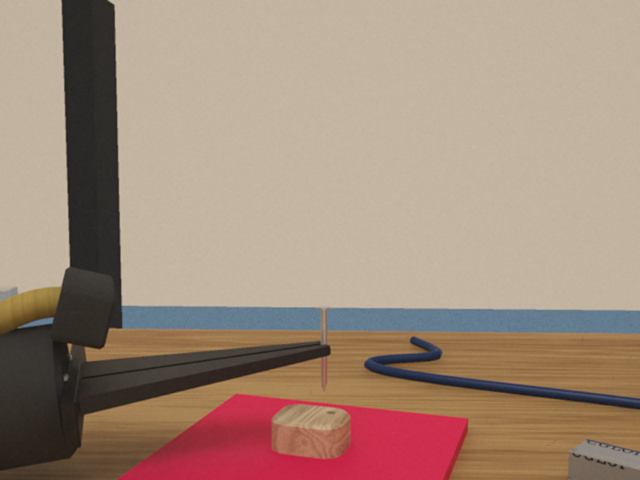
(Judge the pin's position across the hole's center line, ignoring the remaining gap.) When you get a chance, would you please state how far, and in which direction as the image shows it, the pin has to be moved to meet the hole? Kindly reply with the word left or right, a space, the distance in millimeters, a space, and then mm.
right 3.5 mm
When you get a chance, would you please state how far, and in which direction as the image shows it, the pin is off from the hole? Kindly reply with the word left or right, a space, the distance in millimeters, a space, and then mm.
left 3.5 mm
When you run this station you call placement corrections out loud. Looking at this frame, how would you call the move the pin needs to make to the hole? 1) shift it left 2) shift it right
2
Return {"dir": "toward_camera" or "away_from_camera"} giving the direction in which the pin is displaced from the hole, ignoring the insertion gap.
{"dir": "away_from_camera"}
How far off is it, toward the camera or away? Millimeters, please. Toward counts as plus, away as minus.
-9.8 mm
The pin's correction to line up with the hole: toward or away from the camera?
Toward
